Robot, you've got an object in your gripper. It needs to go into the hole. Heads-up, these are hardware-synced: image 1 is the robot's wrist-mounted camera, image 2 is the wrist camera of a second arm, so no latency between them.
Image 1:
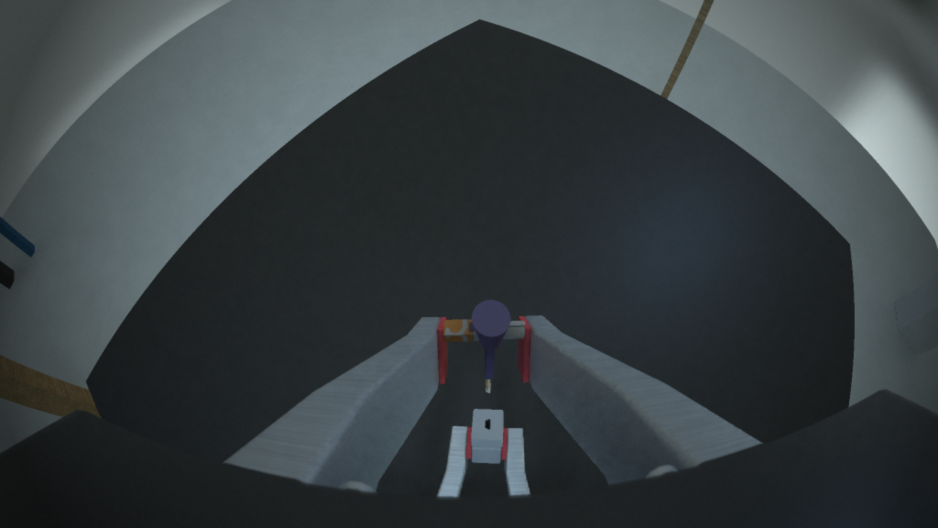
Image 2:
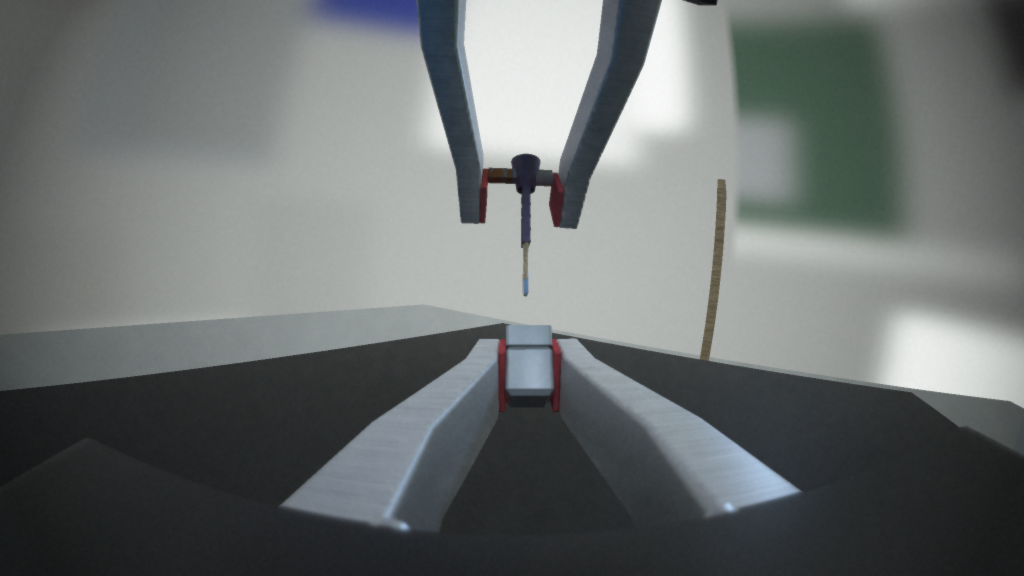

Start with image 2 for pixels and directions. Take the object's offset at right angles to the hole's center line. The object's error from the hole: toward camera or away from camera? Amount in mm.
Away from camera, 5.6 mm.
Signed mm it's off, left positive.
0.7 mm
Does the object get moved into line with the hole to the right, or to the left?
right
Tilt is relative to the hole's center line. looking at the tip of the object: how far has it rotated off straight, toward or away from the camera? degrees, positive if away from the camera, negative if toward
+20°
